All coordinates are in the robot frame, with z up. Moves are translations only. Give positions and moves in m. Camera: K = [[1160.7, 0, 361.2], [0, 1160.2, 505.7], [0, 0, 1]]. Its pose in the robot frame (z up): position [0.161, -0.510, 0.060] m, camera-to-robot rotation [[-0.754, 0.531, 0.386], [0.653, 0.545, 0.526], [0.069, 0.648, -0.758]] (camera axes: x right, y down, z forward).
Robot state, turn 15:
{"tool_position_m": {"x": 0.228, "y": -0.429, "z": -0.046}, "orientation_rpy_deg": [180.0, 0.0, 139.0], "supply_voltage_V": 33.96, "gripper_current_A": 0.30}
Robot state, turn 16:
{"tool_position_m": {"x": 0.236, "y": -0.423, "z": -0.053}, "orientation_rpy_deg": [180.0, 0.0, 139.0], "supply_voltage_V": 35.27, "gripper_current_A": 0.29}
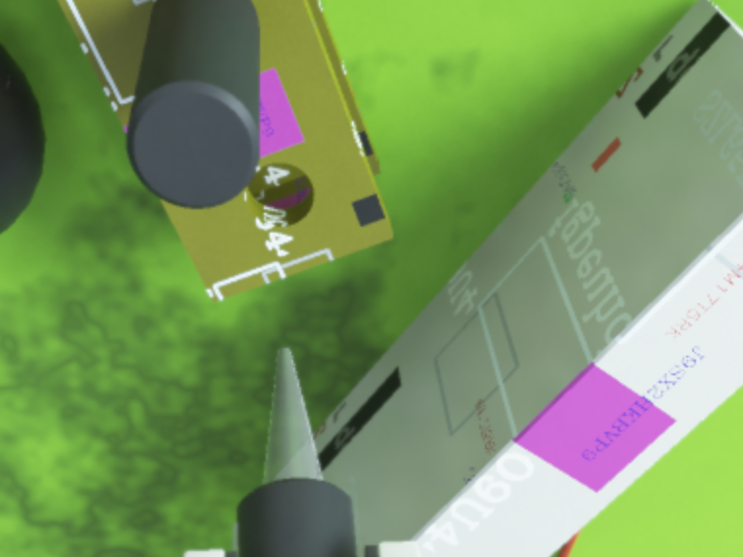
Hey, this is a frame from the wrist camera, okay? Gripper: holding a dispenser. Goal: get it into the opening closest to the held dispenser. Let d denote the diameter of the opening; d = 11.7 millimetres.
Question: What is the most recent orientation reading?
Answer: [180.0, 0.0, 139.0]
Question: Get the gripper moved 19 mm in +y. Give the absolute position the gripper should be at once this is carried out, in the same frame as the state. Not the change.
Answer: {"x": 0.236, "y": -0.404, "z": -0.053}
